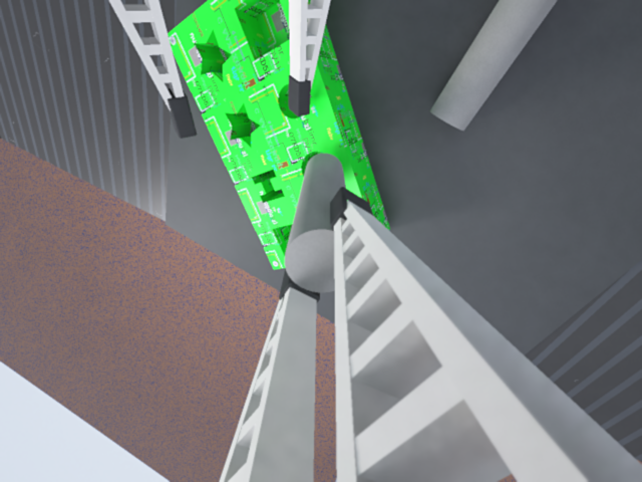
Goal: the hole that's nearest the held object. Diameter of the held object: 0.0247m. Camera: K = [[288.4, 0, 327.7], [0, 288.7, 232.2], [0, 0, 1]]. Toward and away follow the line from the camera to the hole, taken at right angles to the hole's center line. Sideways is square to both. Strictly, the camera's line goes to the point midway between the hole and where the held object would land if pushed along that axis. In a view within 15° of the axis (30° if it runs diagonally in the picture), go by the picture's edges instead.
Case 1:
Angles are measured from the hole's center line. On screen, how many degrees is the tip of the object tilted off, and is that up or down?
12.7°, up
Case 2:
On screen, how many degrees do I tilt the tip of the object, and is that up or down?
12.7°, down
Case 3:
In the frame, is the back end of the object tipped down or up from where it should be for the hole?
down
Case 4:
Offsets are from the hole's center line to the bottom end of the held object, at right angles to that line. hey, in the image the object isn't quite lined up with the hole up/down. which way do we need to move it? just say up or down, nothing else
up
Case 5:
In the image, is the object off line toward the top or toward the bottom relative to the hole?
Toward the bottom
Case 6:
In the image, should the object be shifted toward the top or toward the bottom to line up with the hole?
Toward the top
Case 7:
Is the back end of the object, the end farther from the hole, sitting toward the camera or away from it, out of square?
Toward the camera
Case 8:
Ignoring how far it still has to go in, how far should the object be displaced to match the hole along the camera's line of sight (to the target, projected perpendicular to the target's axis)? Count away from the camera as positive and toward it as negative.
+6 mm
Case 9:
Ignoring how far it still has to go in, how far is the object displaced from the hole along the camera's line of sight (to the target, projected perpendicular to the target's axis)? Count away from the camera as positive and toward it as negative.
-6 mm
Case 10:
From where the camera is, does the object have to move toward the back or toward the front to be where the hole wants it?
back
